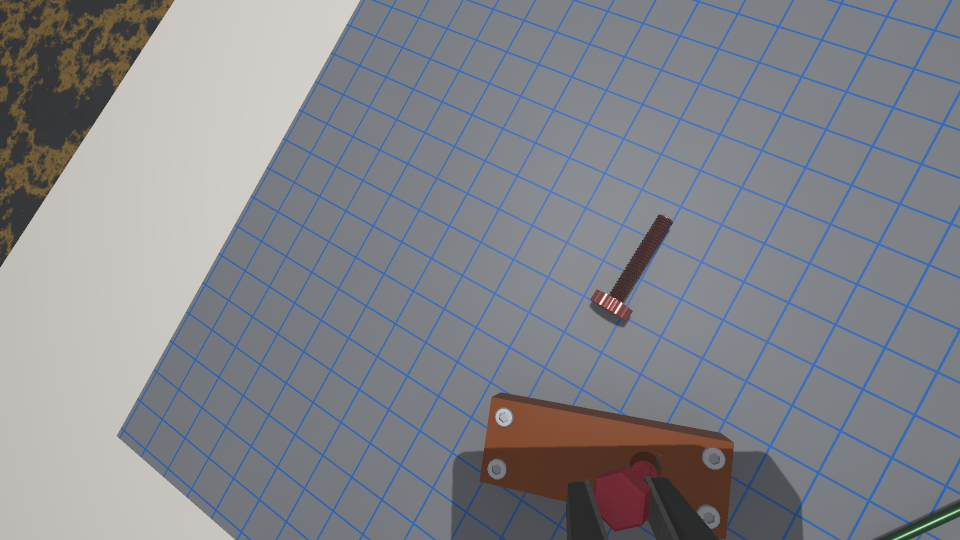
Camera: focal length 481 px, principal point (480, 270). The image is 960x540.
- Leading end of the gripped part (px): (645, 474)
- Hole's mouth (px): (645, 467)
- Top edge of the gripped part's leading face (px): (644, 460)
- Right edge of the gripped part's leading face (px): (658, 476)
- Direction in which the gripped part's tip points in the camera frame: [0.52, 0.12, 0.84]
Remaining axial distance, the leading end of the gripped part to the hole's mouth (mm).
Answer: Can't tell exactly when looking along the axis: probably 4 to 22 mm. A look from the side would help.
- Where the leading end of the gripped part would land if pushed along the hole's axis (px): (642, 468)
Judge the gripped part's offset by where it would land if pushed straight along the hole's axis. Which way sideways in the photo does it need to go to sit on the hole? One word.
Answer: right
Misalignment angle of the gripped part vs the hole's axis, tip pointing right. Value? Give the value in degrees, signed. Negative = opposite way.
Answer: +17.8
